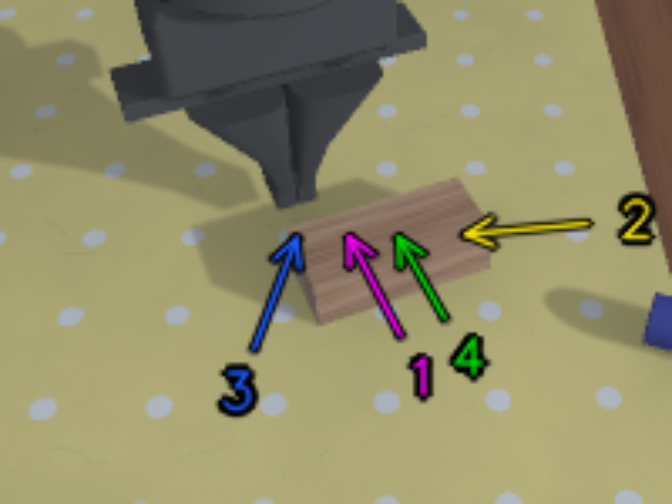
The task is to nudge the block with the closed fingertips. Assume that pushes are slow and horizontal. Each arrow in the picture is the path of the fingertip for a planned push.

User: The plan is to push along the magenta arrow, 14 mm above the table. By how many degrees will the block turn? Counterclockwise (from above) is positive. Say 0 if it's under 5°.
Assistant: -42

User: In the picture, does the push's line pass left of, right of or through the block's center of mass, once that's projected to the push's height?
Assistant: Left of it

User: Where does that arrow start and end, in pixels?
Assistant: From (400, 335) to (349, 236)
